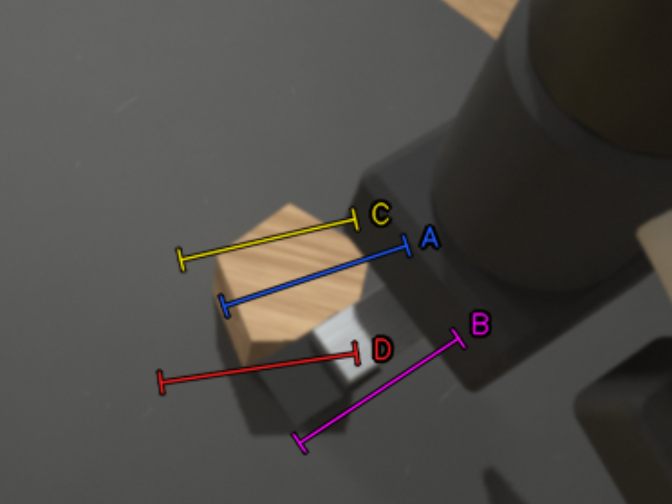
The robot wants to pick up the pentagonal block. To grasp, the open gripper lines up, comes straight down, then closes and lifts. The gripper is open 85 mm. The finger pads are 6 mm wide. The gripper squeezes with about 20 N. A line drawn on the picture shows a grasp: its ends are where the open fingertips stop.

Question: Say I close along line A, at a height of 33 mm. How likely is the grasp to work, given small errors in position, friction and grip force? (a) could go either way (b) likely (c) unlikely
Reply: b
